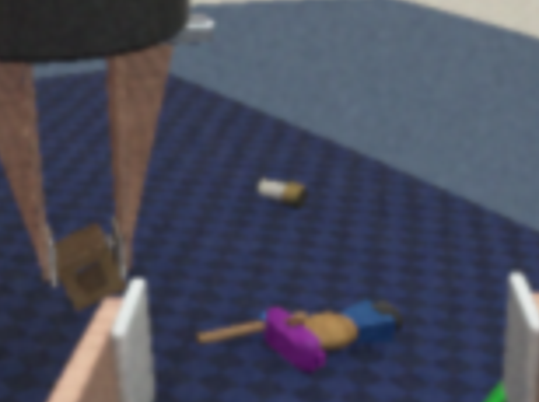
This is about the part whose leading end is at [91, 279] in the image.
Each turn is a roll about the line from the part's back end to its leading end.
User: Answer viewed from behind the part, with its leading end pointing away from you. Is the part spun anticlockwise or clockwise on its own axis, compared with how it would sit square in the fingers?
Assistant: clockwise
